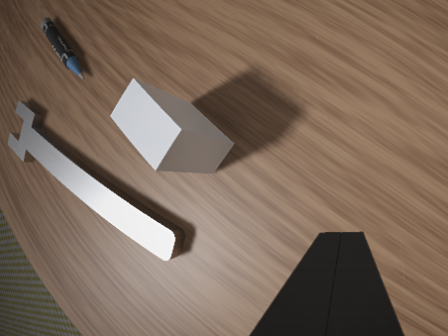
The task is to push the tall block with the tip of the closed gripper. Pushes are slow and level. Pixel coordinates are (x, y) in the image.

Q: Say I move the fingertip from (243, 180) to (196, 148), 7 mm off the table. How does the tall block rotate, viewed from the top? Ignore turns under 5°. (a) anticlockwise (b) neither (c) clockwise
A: c
